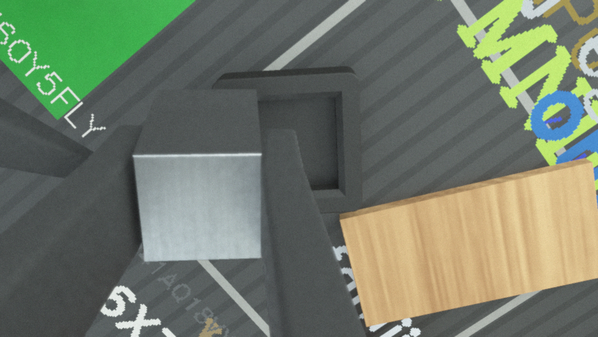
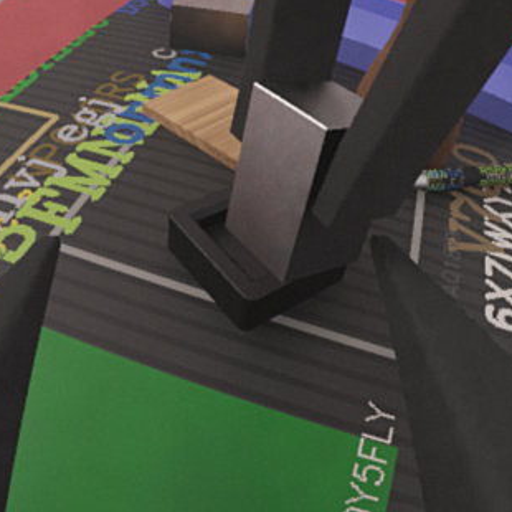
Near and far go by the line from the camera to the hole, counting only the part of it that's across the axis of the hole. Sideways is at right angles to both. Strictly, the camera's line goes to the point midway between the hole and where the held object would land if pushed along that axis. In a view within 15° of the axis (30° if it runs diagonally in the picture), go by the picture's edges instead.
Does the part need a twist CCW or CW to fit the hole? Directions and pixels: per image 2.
It needs a 4.7° twist CCW.
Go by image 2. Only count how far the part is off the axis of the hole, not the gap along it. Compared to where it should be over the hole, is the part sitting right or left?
right
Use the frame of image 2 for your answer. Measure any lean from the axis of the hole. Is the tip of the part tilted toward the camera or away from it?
toward
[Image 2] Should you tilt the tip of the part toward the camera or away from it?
away
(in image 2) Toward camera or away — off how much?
21.3 mm toward the camera.
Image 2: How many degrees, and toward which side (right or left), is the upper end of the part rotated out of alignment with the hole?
2.3° to the right
